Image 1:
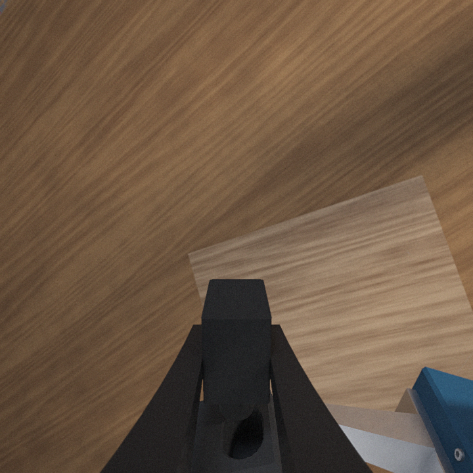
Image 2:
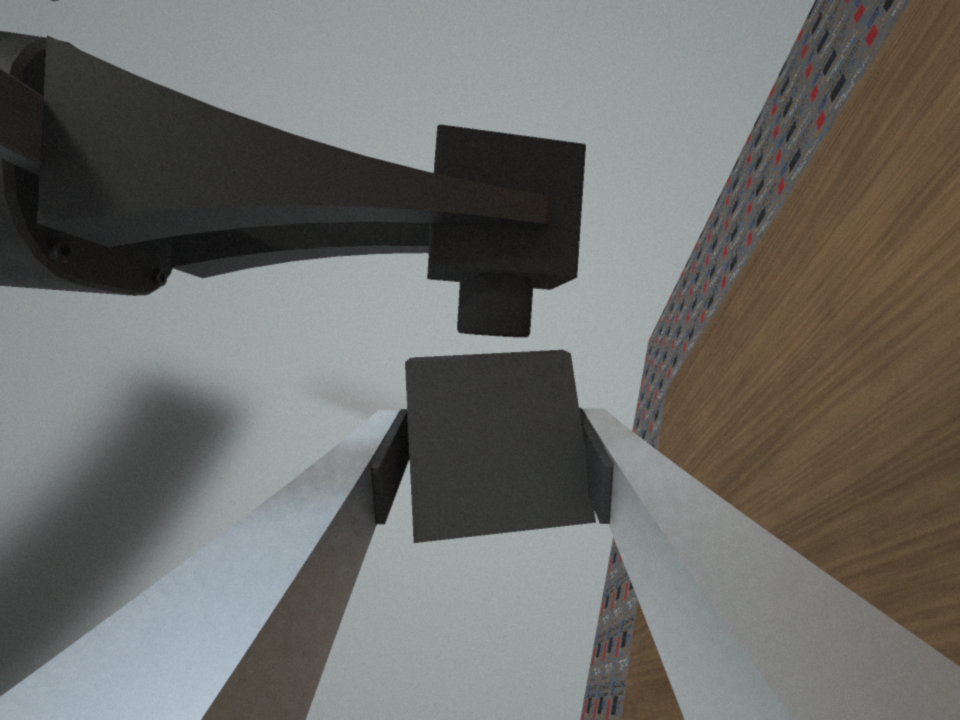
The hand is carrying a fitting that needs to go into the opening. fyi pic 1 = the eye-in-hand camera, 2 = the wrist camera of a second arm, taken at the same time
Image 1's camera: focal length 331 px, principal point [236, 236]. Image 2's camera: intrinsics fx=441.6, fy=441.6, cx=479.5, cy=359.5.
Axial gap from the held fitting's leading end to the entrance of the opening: 8.3 mm
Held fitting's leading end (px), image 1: [236, 403]
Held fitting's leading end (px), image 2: [493, 334]
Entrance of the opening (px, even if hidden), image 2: [473, 366]
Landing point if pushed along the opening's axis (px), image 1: [242, 417]
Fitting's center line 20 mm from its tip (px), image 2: [498, 260]
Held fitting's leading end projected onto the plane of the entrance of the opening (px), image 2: [496, 365]
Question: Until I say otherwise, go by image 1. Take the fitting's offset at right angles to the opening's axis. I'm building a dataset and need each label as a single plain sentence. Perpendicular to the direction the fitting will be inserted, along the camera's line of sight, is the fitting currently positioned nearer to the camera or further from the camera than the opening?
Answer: It is positioned further from the camera.
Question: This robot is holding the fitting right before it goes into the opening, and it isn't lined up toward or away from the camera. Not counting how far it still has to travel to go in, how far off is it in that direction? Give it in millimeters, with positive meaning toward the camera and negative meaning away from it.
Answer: -5.7 mm
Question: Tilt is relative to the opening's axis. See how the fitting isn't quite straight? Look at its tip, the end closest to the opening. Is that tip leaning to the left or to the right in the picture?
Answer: Left
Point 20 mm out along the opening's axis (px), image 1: [227, 394]
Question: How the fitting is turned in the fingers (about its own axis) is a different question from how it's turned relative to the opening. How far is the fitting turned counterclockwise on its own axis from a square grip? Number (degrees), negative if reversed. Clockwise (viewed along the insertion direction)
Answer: 0
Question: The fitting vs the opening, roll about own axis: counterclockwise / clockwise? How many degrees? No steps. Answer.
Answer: 0°
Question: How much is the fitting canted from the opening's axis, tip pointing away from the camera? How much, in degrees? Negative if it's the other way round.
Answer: -2
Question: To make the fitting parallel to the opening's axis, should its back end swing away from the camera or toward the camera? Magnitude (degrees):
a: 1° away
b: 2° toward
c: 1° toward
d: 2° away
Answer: b
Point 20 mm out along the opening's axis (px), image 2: [467, 295]
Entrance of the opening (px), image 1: [242, 430]
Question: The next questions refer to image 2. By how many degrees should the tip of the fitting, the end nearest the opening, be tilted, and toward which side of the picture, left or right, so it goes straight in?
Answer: 9° to the right
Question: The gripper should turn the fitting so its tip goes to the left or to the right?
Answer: So the tip goes to the right.
